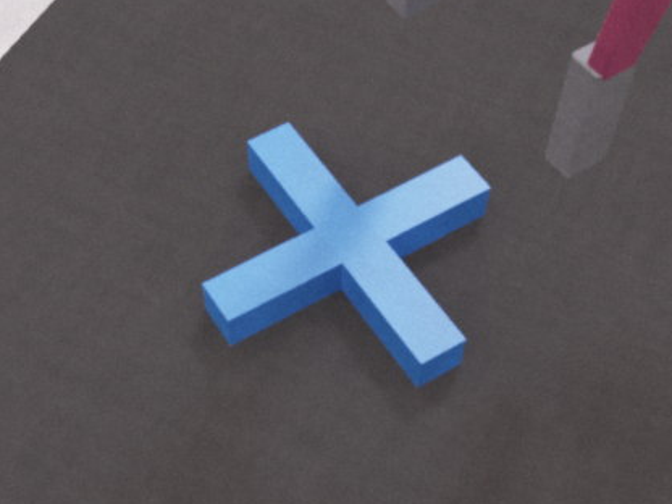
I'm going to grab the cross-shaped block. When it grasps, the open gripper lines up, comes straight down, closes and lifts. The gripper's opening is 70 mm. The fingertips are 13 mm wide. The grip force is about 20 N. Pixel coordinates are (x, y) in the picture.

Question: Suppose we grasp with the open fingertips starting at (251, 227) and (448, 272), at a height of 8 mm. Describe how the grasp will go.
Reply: It's held firmly, and lifts cleanly.
